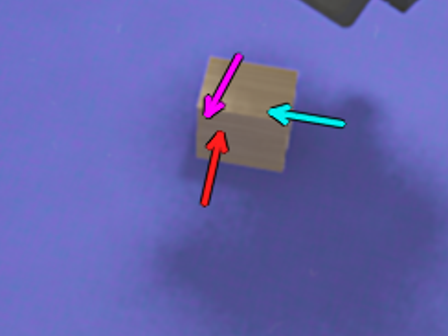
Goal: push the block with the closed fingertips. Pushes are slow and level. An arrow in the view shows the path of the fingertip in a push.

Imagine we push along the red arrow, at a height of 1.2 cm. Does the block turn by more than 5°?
Yes
